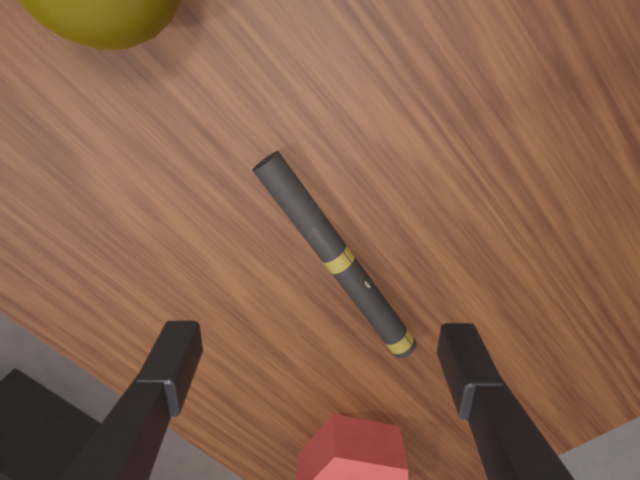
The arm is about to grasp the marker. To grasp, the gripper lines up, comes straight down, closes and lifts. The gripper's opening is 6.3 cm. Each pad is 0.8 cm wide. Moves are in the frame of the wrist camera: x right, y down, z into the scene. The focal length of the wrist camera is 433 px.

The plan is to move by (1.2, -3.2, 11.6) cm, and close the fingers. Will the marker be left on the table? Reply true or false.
false

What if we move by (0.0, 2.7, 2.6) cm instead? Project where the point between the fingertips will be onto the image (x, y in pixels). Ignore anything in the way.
(320, 400)

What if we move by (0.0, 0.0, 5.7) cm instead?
(320, 305)
